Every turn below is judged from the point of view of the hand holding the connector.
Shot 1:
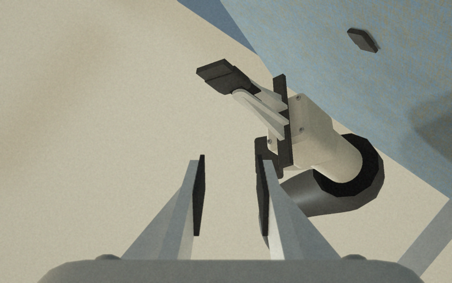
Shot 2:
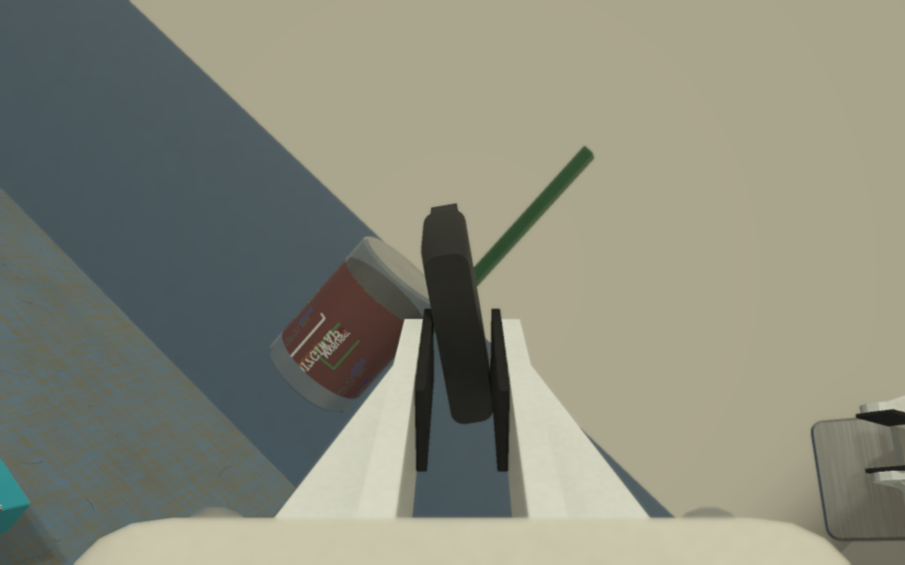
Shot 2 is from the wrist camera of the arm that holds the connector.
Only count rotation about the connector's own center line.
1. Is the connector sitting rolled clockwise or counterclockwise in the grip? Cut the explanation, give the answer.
counterclockwise

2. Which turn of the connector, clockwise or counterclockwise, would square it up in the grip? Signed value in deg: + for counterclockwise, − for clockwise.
-9
